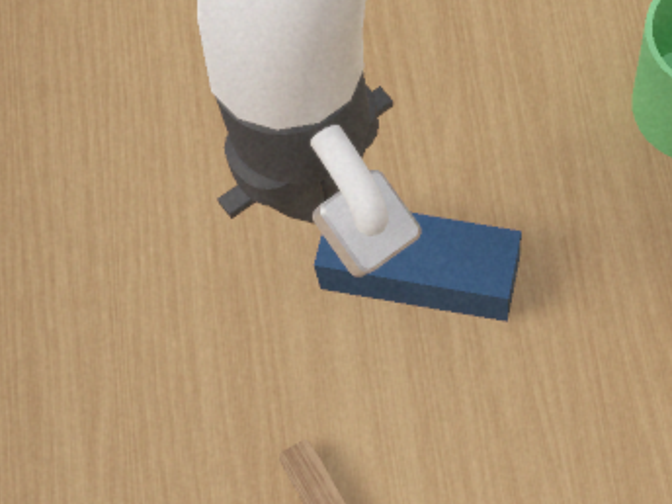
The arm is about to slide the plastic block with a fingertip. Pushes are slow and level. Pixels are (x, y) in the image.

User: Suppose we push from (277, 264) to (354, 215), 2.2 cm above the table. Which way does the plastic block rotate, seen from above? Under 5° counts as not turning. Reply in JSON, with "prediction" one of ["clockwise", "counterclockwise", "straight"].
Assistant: {"prediction": "clockwise"}
